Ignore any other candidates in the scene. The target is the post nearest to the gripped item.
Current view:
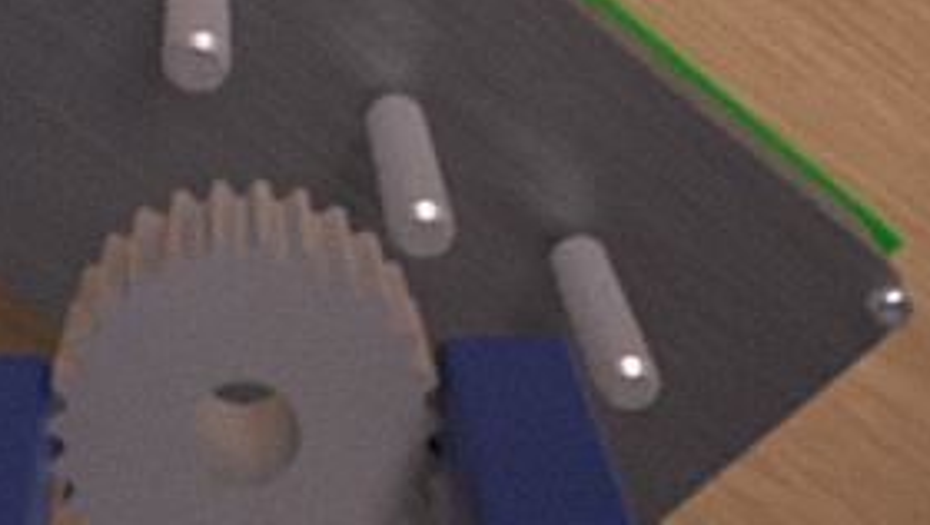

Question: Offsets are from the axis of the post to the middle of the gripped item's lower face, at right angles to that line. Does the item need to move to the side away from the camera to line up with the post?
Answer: No
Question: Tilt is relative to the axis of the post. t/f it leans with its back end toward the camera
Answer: true
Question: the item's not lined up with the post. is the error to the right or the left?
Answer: to the right
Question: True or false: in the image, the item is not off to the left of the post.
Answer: True
